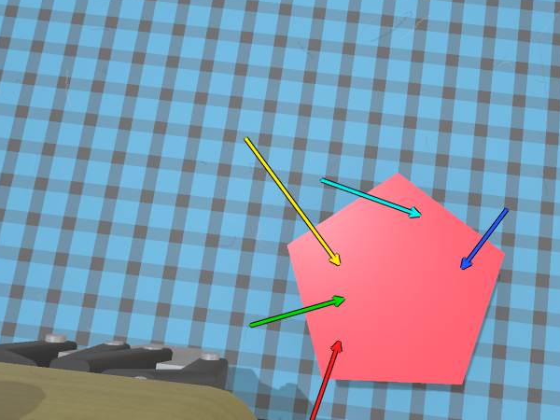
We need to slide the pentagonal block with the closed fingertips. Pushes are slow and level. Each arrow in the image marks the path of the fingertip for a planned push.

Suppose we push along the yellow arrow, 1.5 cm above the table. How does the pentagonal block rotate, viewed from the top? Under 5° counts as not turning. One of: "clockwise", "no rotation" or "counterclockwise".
counterclockwise

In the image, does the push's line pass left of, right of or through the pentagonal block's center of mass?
Left of it

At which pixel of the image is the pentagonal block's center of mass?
(392, 285)

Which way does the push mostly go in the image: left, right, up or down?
down

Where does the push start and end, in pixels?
From (246, 138) to (338, 263)
